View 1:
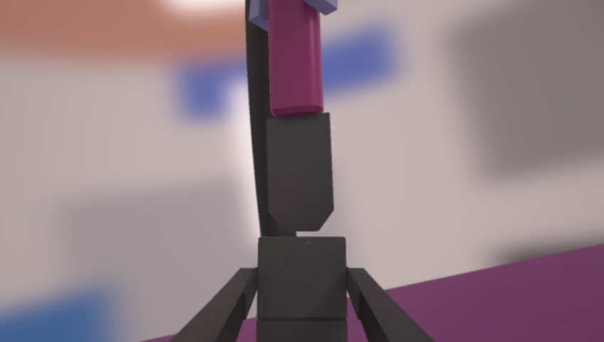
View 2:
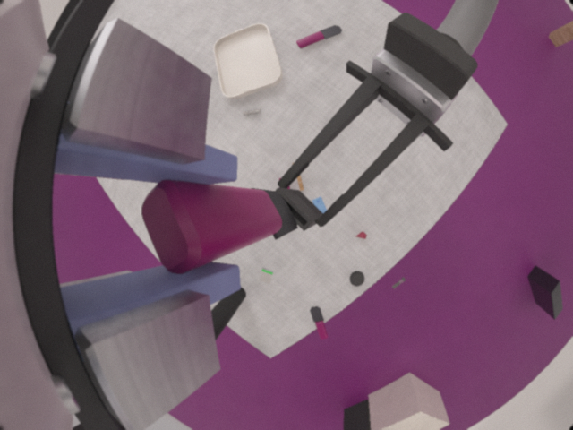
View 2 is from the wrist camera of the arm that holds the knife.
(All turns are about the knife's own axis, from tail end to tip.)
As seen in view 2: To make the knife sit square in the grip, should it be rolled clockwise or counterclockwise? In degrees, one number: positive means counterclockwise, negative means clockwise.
-29
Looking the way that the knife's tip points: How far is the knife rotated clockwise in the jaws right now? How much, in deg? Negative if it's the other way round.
-29
